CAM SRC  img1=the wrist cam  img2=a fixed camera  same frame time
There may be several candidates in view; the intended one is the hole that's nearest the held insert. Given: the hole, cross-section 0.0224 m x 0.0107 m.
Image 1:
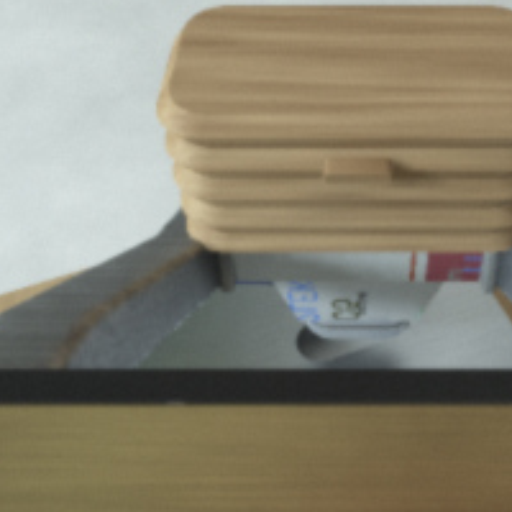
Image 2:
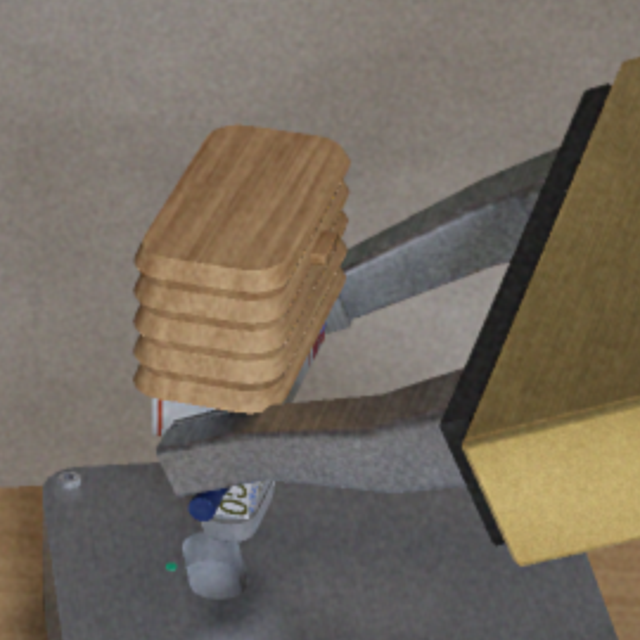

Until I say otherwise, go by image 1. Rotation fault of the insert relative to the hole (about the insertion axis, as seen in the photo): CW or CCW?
CW

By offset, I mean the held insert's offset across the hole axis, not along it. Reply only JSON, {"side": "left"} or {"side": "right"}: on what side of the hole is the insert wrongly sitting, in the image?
{"side": "right"}

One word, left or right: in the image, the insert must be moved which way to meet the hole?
left

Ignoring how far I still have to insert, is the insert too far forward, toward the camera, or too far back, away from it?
It's too far forward.

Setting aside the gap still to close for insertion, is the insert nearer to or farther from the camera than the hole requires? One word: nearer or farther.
nearer

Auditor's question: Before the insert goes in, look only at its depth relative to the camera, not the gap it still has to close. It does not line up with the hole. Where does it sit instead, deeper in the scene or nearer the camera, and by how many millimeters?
Nearer the camera, 3.5 mm
